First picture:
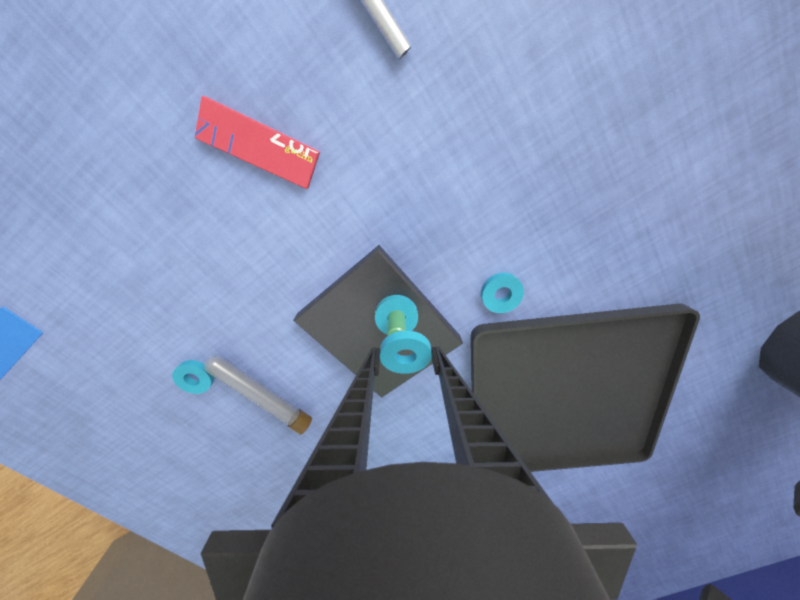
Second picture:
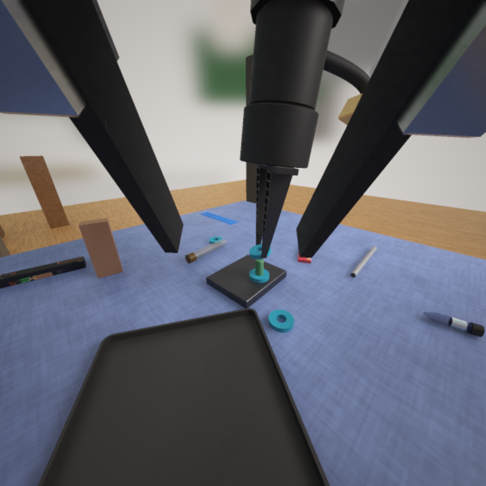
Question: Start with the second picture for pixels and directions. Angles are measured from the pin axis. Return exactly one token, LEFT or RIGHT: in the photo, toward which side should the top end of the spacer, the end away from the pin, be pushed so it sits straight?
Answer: RIGHT

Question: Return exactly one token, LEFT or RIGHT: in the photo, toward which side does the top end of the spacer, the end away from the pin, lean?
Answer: LEFT

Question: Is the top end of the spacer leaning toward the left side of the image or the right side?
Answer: Left side

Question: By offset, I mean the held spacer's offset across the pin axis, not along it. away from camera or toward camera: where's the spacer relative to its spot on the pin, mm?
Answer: toward camera, 4.7 mm

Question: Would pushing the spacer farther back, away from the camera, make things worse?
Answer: No

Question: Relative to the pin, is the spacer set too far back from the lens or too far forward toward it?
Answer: Too far forward toward the lens, 4.7 mm.
